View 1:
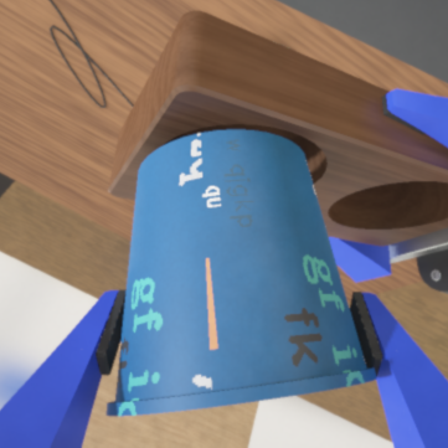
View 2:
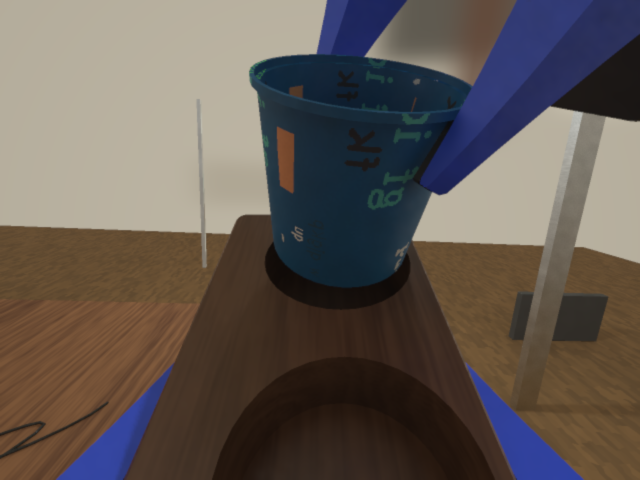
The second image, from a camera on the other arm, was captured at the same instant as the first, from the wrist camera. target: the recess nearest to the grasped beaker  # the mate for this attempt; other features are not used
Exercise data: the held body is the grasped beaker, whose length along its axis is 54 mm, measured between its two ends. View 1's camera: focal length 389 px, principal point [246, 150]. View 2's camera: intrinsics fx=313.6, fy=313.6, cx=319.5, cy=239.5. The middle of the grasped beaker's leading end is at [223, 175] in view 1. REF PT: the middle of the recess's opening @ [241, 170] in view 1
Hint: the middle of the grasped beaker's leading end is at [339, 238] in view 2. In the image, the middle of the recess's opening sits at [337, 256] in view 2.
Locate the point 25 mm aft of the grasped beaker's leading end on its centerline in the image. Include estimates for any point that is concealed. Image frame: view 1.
[232, 263]
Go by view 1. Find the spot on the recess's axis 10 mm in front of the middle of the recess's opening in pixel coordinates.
[240, 201]
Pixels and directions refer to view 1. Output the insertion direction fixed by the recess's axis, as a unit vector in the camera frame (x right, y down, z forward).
[0.00, -0.88, 0.48]
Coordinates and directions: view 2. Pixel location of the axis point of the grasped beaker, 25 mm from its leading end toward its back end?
[348, 176]
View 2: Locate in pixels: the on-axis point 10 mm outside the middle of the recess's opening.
[337, 232]
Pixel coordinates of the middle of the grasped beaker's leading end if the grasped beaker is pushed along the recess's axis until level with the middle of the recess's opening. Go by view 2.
[339, 246]
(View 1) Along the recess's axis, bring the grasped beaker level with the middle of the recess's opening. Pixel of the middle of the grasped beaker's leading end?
[224, 164]
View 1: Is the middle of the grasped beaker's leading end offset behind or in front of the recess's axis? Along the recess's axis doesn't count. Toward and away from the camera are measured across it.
In front
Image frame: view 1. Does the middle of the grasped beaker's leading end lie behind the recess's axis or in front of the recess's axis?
In front
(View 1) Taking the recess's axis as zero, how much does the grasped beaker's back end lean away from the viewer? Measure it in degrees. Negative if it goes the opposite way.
-1
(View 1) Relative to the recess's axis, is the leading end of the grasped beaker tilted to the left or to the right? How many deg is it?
Left, 7°
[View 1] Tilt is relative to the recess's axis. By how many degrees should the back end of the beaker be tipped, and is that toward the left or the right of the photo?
7°, toward the left.
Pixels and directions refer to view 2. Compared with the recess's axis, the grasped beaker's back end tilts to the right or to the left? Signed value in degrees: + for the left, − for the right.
-5
